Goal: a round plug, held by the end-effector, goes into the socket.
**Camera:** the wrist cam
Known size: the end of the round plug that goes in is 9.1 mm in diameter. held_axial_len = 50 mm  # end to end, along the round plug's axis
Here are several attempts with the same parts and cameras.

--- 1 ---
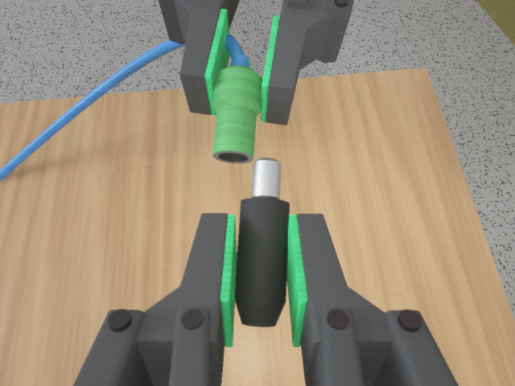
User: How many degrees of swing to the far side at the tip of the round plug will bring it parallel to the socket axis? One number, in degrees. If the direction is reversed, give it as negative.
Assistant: 0

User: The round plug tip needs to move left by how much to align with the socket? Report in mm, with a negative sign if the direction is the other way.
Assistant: 11

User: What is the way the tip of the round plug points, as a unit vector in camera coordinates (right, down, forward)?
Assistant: [0.06, -0.98, 0.21]

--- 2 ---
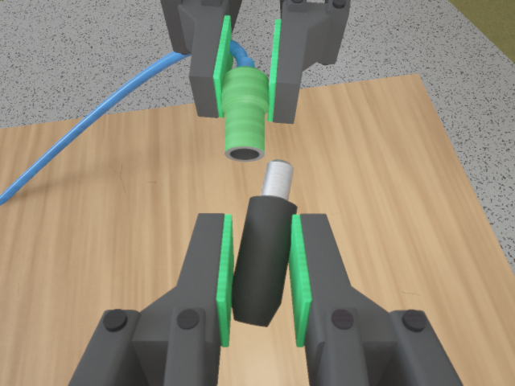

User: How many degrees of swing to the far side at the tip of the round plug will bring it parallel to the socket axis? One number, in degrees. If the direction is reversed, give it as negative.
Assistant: 0

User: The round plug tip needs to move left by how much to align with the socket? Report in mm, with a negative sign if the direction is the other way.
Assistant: 12

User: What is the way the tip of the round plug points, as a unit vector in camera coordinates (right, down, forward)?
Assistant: [0.19, -0.94, 0.27]
